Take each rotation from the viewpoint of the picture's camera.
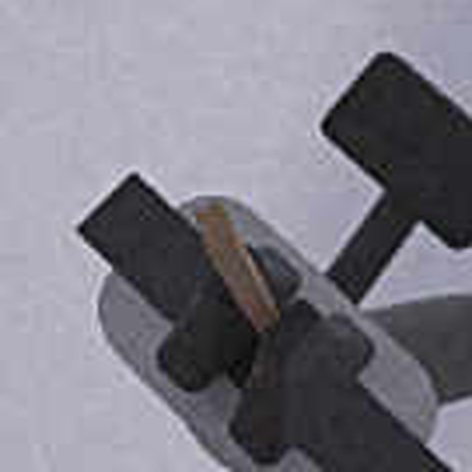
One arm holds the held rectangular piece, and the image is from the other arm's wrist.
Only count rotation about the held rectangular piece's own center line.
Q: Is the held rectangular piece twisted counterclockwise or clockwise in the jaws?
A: clockwise

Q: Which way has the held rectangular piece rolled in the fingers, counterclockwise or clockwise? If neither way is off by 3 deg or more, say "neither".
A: clockwise
